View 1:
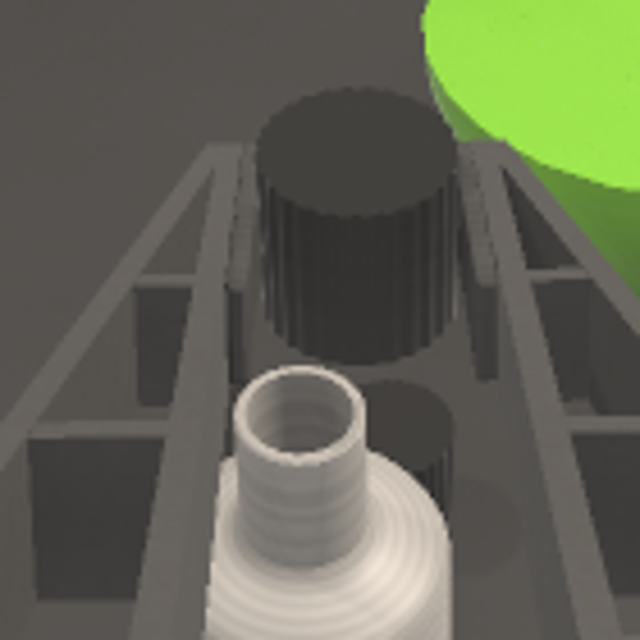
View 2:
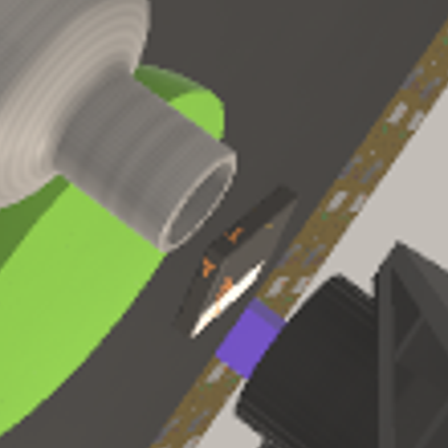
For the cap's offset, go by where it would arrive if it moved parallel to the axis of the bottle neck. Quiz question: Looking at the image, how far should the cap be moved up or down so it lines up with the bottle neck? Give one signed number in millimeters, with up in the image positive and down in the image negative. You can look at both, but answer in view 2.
+5 mm
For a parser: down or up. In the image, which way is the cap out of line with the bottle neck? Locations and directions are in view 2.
down
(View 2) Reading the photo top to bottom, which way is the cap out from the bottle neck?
Toward the bottom
